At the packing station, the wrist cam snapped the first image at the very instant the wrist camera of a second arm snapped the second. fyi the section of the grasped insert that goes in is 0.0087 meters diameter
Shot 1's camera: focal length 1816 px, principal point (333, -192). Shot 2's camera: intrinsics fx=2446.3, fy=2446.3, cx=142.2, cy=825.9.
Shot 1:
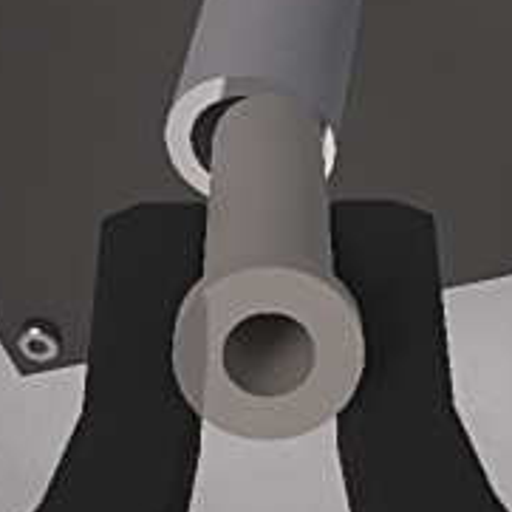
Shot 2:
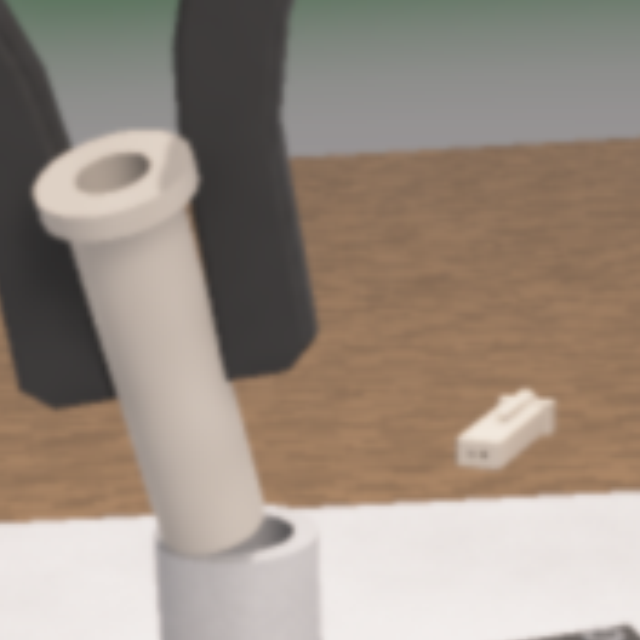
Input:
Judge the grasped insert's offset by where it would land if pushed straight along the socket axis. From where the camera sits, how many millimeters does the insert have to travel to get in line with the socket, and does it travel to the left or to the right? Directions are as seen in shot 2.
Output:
1.9 mm, to the right
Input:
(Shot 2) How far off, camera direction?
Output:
1.0 mm too close to the camera.
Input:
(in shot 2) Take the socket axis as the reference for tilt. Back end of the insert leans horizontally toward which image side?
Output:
Left
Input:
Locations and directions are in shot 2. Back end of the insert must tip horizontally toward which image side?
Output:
Right
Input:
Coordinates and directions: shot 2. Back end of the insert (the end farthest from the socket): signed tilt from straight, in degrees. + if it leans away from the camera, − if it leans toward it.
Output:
-15.6°
